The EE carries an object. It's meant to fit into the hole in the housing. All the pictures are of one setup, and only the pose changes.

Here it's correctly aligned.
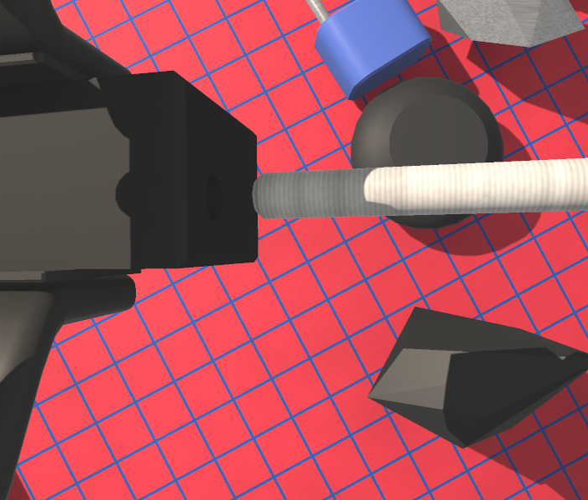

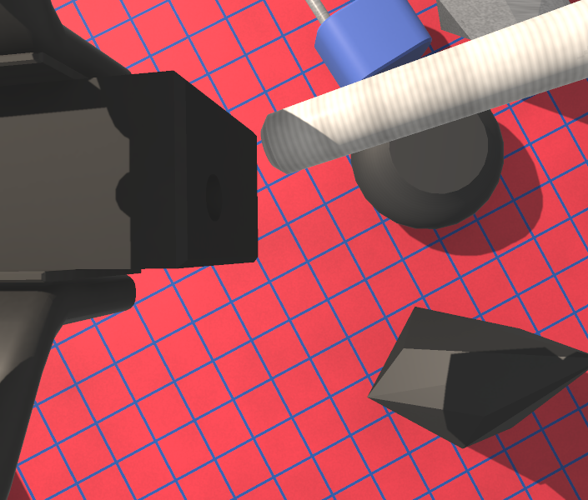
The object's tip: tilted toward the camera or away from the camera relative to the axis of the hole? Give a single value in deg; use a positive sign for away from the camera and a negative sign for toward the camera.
4

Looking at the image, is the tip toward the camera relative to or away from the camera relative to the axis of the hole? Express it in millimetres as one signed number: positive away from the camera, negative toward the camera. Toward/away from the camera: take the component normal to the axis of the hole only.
-16
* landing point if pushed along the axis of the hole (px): (156, 153)

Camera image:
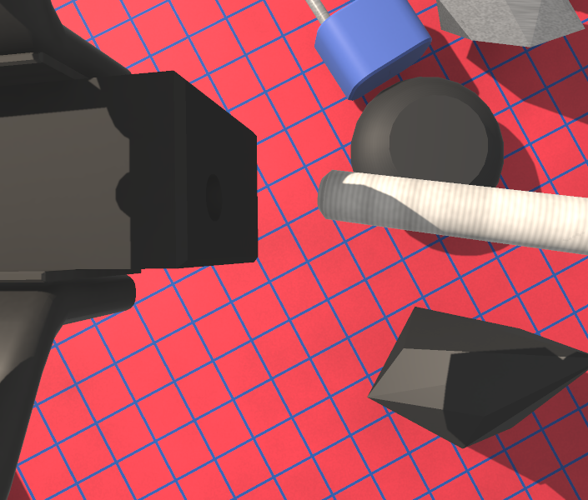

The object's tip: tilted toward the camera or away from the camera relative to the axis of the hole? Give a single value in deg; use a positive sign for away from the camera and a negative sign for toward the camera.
5

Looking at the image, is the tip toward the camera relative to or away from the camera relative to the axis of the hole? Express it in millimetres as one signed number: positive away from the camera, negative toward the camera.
-3
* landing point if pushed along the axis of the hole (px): (206, 197)
